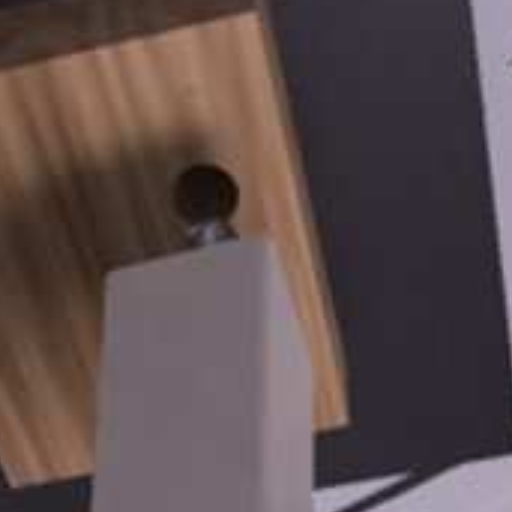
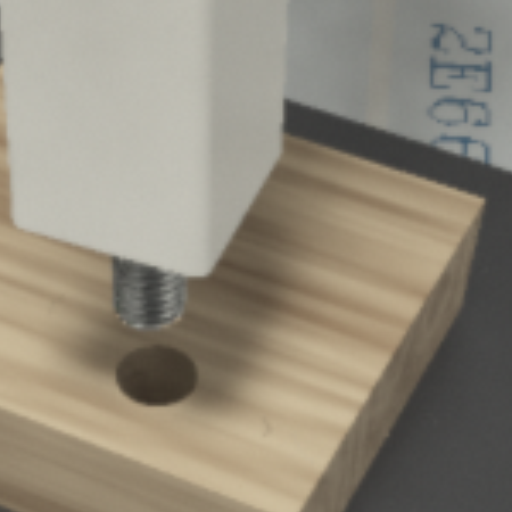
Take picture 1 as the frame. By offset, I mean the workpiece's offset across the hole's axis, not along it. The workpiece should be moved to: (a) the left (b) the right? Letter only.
a

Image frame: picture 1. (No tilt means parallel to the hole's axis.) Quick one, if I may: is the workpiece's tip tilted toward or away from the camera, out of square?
Toward
